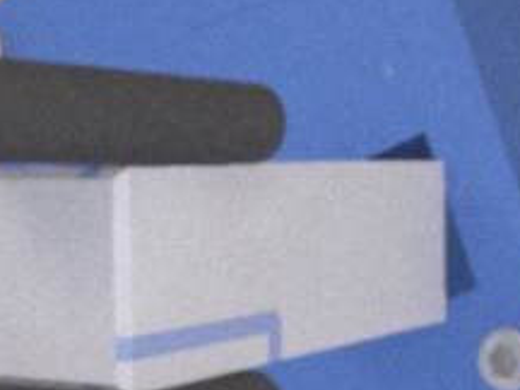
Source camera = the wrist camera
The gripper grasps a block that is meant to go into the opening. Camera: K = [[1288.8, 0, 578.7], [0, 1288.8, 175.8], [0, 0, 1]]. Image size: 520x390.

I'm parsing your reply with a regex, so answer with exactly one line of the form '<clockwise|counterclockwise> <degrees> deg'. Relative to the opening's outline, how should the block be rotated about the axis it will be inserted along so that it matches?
counterclockwise 22 deg
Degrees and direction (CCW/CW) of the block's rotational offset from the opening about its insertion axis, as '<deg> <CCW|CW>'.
22 CW
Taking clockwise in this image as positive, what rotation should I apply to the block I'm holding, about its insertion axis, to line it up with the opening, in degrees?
-22°
